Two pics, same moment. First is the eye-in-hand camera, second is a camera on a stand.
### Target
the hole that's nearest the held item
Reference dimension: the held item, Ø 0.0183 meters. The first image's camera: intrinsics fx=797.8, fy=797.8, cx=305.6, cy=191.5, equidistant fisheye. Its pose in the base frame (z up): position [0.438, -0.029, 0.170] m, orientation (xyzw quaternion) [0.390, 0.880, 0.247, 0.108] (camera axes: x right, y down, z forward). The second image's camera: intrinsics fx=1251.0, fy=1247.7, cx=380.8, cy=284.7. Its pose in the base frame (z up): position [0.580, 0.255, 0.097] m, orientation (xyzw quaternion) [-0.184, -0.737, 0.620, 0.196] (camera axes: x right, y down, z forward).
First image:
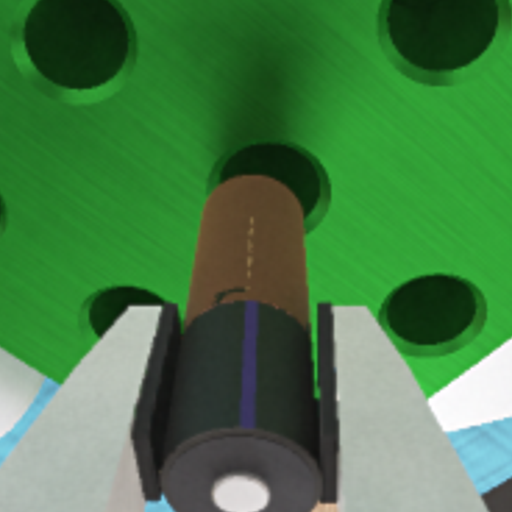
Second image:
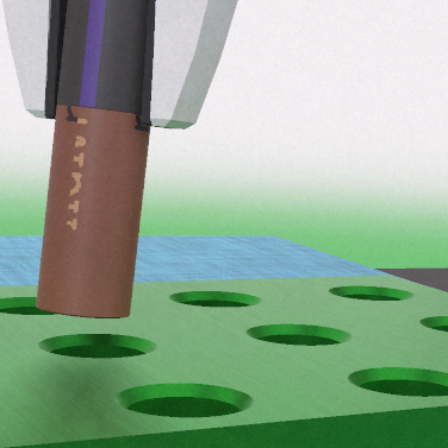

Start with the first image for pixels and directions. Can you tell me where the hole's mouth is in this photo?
[268, 193]

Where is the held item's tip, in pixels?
[252, 220]

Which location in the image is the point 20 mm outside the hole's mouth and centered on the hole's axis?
[264, 256]

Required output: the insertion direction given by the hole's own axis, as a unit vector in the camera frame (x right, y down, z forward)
[0.00, -0.52, 0.86]

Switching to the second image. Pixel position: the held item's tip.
[83, 312]

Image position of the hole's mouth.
[98, 345]

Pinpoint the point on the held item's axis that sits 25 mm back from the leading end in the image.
[96, 187]

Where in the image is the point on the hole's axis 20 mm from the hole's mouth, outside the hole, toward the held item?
[100, 246]

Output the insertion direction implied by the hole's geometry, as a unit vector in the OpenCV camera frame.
[-0.06, 0.99, 0.15]

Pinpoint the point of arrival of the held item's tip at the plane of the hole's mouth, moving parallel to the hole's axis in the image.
[82, 345]

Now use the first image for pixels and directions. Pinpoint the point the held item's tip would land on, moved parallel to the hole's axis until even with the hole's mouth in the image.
[254, 200]

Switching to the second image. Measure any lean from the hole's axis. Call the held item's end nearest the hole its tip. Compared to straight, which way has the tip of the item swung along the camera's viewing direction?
Toward the camera

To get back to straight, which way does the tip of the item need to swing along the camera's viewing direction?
Away from the camera

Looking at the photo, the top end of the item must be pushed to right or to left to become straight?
left
